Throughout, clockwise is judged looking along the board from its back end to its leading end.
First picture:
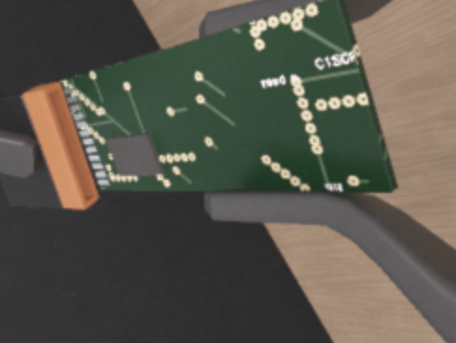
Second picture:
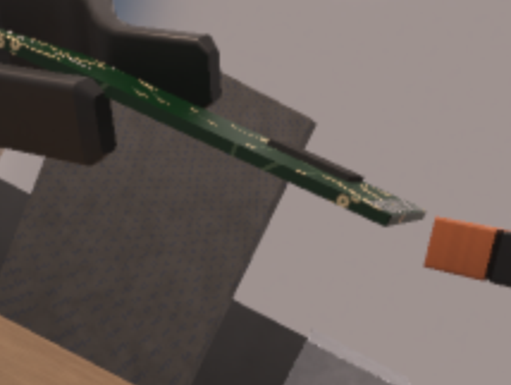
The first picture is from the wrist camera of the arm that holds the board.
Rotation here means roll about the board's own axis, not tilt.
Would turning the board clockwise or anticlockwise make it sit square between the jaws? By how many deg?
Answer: Clockwise, 22.9°

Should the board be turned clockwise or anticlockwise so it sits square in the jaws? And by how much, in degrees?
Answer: Clockwise, 22.9°
